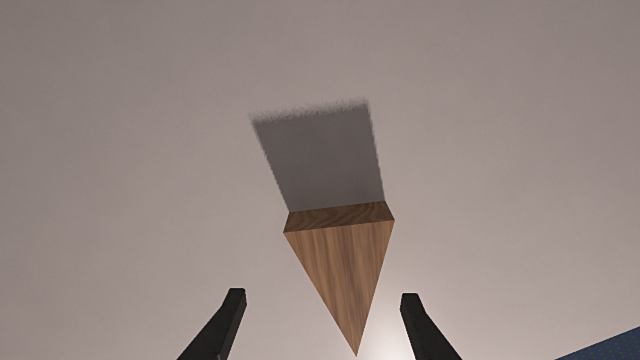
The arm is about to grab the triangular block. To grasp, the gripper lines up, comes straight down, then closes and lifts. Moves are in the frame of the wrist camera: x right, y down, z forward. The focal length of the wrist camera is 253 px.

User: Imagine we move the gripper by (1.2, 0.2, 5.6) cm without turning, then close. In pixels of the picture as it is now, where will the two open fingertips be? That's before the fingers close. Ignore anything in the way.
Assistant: (287, 262) and (391, 265)

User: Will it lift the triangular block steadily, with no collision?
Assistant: Yes.

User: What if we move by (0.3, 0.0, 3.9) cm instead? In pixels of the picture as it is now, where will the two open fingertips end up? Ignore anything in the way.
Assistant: (269, 267) and (384, 270)

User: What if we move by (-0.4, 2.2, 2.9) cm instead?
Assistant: (253, 312) and (377, 315)
